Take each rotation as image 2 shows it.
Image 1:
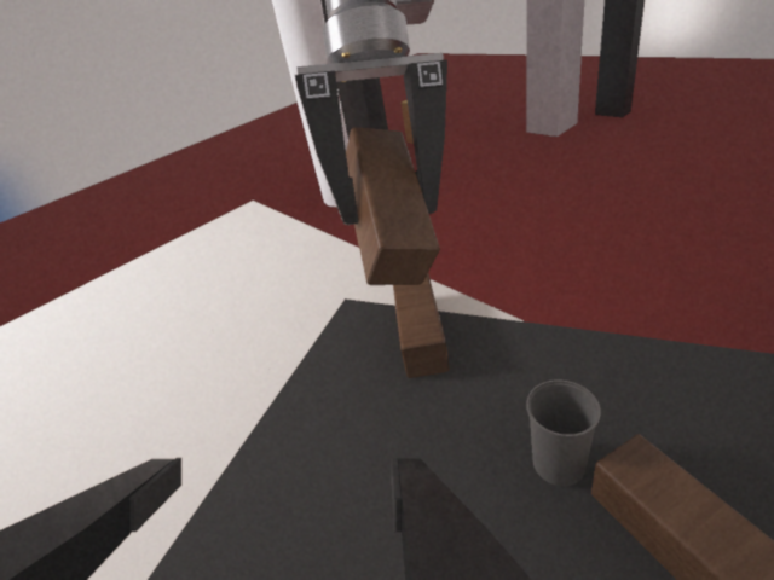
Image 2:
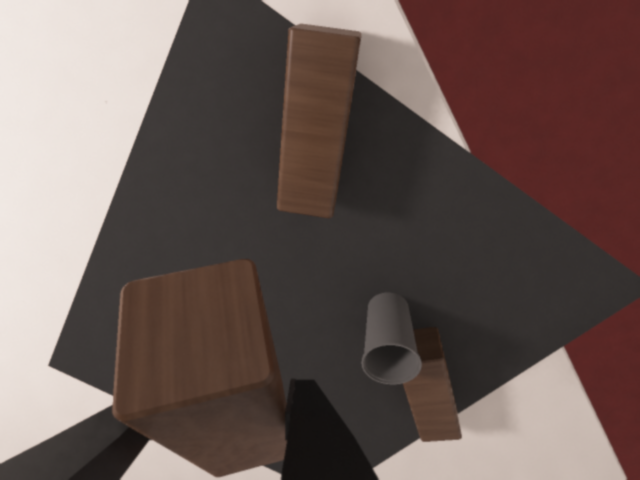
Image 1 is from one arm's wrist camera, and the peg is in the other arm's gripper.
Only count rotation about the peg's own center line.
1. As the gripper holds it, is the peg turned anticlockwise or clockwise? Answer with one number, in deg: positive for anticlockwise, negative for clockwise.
13.6
